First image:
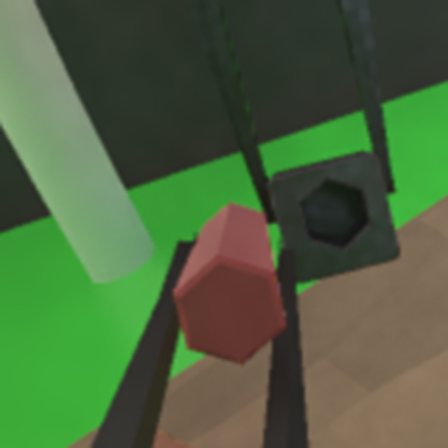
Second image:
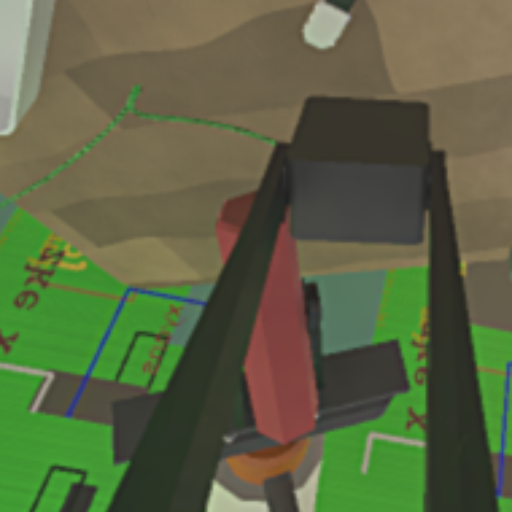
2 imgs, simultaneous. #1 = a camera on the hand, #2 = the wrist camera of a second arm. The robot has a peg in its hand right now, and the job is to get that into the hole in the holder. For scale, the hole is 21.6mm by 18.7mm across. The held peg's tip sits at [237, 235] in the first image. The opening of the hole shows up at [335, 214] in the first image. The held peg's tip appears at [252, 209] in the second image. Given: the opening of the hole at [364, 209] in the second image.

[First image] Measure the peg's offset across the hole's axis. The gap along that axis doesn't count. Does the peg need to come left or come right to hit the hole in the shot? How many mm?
Right, 29.4 mm
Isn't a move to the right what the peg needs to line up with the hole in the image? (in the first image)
Yes
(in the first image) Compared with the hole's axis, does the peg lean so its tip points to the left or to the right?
left
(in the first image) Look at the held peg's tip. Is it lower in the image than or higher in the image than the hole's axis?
lower
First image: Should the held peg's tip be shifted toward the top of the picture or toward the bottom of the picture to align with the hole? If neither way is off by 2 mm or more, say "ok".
up
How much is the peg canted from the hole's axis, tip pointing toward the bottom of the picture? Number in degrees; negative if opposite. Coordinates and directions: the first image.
-1
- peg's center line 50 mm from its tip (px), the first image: [234, 268]
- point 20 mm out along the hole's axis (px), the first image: [339, 223]
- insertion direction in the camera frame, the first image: [-0.05, -0.13, 0.99]
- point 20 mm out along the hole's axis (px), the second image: [363, 265]
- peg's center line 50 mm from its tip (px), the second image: [275, 337]
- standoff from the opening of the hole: 0.0008 m
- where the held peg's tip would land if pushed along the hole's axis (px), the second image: [252, 206]
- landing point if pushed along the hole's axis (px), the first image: [238, 235]
